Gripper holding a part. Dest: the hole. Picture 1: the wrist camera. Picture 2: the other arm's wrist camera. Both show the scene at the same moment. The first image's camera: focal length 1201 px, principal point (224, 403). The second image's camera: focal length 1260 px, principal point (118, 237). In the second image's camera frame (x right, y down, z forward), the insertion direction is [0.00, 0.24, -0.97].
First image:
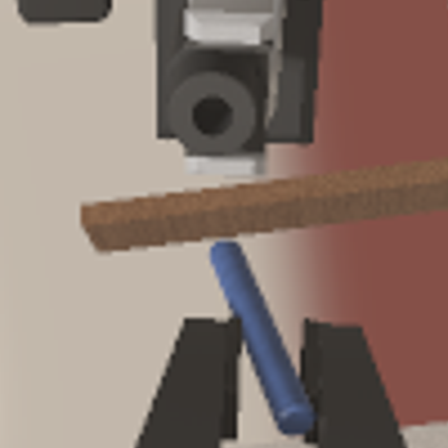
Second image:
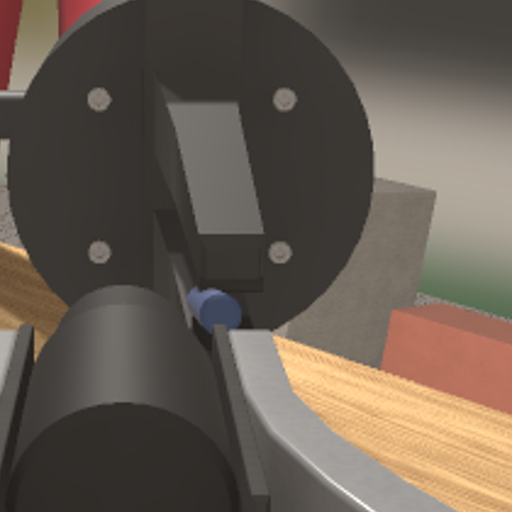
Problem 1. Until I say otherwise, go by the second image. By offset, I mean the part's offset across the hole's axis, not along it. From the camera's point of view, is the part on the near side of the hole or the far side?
The far side.
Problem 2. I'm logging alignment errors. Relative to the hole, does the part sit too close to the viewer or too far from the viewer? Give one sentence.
It sits too far from the viewer.
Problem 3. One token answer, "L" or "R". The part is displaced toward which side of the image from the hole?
R
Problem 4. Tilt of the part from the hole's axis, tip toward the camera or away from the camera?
toward
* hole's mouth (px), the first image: (212, 116)
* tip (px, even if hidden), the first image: (225, 251)
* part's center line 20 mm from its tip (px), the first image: (255, 324)
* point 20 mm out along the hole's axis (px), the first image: (207, 172)
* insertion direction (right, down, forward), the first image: [0.03, -0.61, 0.79]
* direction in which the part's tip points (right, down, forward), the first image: [-0.21, -0.61, 0.76]
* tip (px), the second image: (220, 315)
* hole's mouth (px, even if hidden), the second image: (122, 352)
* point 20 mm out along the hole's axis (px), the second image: (123, 297)
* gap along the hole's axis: 0.0225 m
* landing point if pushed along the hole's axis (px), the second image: (237, 379)
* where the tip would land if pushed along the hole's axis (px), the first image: (229, 183)
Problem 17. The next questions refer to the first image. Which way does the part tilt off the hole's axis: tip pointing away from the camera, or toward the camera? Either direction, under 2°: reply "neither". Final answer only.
neither
